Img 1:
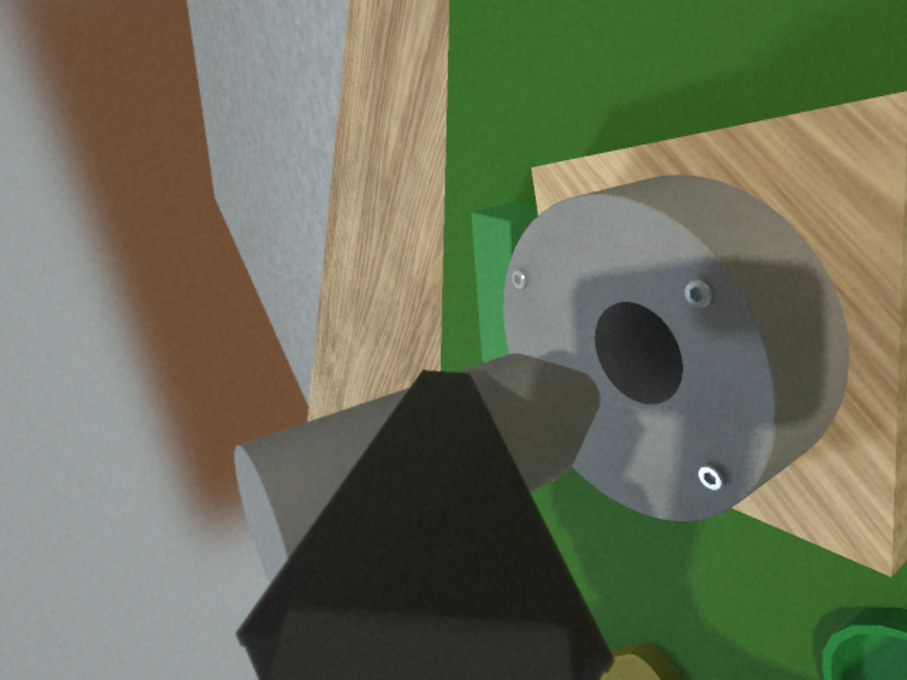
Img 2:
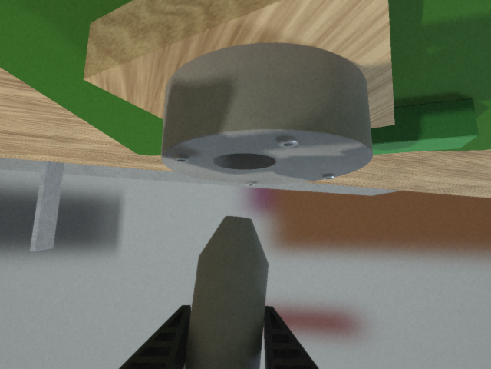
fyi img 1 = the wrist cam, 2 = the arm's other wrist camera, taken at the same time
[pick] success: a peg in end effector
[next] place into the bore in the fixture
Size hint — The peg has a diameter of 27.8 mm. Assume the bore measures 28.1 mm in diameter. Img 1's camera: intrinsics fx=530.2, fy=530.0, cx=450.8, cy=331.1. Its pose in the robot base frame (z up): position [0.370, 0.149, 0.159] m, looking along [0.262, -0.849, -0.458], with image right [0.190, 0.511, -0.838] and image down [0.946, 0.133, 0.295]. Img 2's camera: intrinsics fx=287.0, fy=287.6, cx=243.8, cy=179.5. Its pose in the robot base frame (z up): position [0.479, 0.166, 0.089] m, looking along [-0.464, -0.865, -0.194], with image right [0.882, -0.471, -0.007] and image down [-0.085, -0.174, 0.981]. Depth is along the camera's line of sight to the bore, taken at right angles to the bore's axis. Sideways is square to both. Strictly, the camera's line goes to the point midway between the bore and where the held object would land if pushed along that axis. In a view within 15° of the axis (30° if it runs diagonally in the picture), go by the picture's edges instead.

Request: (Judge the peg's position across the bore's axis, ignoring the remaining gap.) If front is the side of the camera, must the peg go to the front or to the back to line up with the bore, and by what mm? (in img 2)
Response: To the back, 5 mm.
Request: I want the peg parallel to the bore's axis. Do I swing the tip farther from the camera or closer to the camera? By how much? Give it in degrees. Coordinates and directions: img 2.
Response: 1° closer
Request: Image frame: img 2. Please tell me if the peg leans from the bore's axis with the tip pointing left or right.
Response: right
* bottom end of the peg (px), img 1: (581, 393)
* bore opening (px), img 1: (635, 353)
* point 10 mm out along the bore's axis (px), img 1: (608, 366)
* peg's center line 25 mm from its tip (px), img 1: (498, 428)
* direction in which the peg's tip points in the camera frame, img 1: [0.81, -0.23, 0.54]
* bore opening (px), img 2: (244, 162)
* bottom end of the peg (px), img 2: (238, 217)
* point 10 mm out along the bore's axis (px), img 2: (244, 184)
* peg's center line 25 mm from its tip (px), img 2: (231, 282)
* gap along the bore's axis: 25 mm
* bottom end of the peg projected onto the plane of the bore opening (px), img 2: (239, 159)
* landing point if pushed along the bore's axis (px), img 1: (652, 359)
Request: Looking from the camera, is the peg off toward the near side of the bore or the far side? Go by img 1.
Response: Near side
